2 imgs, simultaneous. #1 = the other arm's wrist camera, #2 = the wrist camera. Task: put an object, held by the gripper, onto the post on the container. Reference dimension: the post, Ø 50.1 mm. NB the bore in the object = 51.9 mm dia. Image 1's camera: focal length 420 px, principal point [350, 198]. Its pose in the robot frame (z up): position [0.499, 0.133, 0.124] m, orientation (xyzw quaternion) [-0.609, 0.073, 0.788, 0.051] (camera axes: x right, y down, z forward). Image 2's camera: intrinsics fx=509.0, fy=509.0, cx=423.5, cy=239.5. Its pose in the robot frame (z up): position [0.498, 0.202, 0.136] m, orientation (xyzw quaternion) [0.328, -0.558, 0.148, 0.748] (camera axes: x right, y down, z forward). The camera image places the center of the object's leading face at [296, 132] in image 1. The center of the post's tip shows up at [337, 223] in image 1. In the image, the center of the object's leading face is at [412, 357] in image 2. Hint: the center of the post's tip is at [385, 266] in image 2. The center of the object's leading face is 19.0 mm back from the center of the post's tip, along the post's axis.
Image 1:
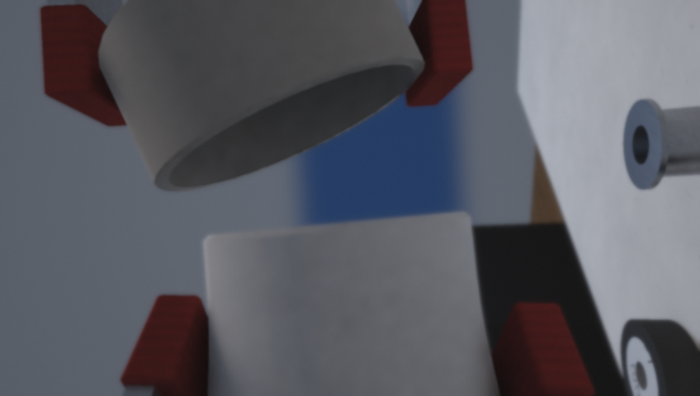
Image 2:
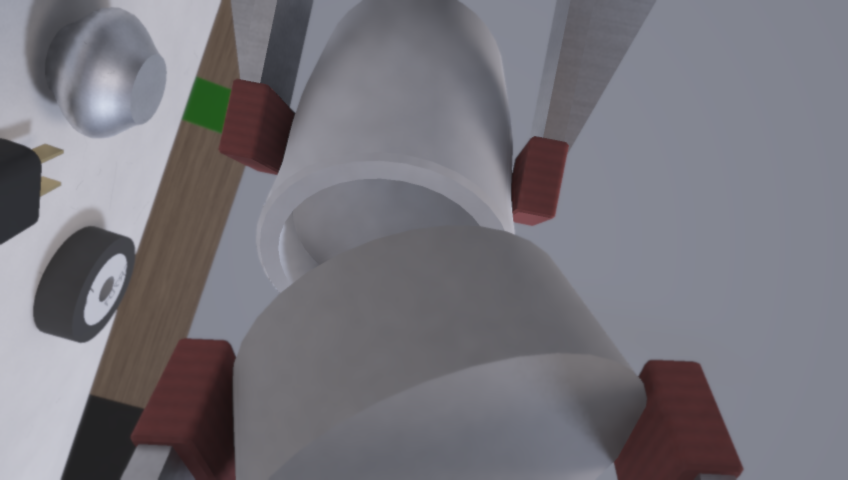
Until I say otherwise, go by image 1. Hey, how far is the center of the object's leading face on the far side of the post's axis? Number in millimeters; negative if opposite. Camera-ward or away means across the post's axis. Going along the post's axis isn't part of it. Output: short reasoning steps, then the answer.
Image 1: leading end at [296, 132], post at [337, 223]
Image 2: leading end at [412, 357], post at [385, 266]
Let g be the gap along the axis, d the offset away from image 1's camera, and s the offset to the right in image 1
s ≈ -6.5 mm
In image 1 it looks 19.0 mm out along the axis: 1.0 g = 19.0
In image 2 it looks 14.5 mm out along the axis: 0.71 g + 0.69 d + 0.08 s = 14.5
Solving: g = 19.0 mm, d = 2.2 mm
Final answer: 2.2
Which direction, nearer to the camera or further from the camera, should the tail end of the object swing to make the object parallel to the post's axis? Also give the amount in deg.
2° further
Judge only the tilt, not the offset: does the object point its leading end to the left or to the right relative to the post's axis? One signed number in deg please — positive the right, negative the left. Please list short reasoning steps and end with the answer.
Leading end at [296, 132]
20 mm back along its center line: [254, 43]
If it were straight, that would be at [288, 36]
The difference has a component of 34.0 px to the left
At about 4.95 px/mm, that's 34.0 / 4.95 = 6.9 mm
Its tail end leans asin(6.9 / 20) = 20° that way, so its leading end points to the right
Final answer: 20
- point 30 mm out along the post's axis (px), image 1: [324, 73]
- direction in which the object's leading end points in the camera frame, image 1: [0.43, 0.90, 0.00]
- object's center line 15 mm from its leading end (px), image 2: [441, 439]
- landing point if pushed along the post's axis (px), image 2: [419, 276]
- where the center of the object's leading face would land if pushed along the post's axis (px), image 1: [304, 226]
